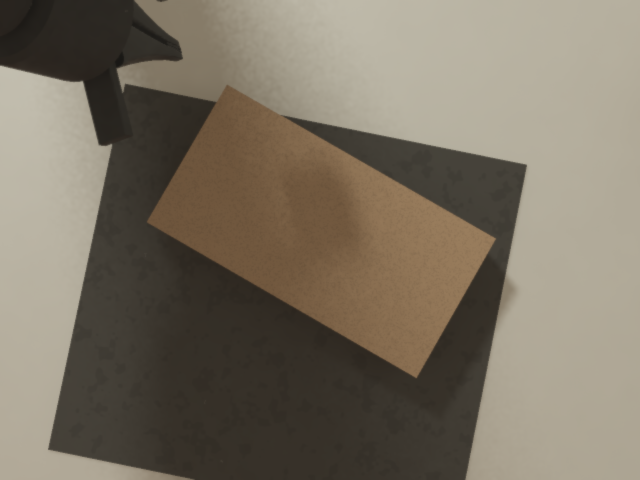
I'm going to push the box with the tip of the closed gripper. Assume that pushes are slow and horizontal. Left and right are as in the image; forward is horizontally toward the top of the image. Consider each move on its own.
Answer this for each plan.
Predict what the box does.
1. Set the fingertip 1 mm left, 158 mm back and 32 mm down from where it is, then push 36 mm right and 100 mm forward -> It slides, and turns clockwise by about 30° (seen from above).
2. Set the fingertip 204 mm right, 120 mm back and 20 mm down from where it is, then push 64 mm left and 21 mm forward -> It slides, and turns counterclockwise by about 10° (seen from above).
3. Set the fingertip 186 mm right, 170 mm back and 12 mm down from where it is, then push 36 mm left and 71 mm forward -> It slides, and turns counterclockwise by about 20° (seen from above).
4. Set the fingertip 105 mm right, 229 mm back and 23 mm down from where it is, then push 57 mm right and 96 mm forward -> It slides, and turns counterclockwise by about 30° (seen from above).
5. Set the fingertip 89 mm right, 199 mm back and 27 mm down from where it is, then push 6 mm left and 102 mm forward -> It slides along with almost no turn.
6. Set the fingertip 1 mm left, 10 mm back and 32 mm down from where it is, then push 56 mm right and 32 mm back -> It slides, and turns clockwise by about 10° (seen from above).
